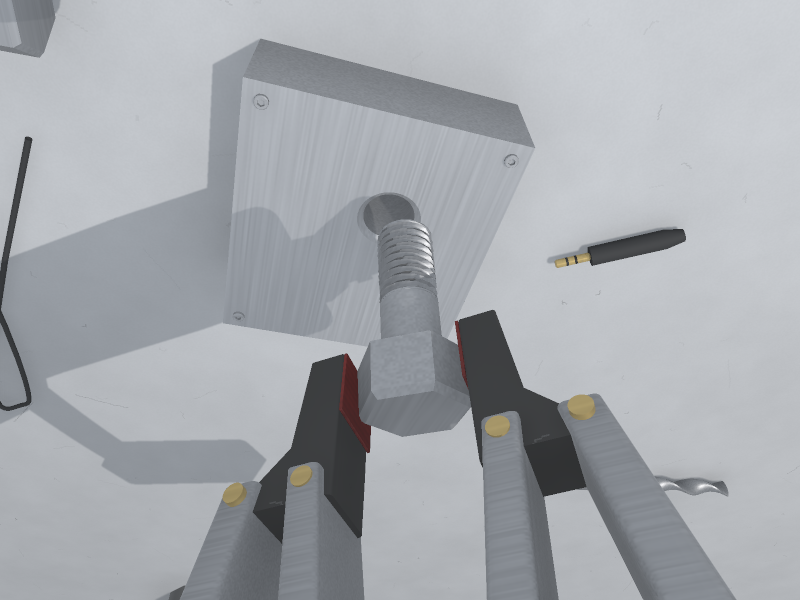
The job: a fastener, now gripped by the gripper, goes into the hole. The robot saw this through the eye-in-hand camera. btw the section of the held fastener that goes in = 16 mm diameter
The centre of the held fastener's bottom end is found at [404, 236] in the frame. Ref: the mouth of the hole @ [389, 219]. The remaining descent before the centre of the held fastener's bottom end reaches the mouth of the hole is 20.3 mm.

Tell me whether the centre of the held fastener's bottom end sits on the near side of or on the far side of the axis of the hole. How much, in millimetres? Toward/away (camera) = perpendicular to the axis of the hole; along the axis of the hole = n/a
near side, 8 mm

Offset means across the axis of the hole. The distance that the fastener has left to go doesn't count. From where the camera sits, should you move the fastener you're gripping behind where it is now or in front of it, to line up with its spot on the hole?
Behind

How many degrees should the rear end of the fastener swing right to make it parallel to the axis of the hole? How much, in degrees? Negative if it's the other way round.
-1.1

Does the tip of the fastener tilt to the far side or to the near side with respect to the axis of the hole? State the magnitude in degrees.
near side, 11.2°

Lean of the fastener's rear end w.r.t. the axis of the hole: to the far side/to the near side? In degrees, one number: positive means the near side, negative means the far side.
-11.2
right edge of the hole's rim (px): [414, 219]
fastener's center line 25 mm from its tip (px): [409, 306]
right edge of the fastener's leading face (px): [429, 235]
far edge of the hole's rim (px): [389, 240]
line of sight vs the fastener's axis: 47.6°
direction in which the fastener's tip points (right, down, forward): [-0.05, -0.81, 0.59]
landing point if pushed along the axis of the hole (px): [402, 198]
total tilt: 11.3°
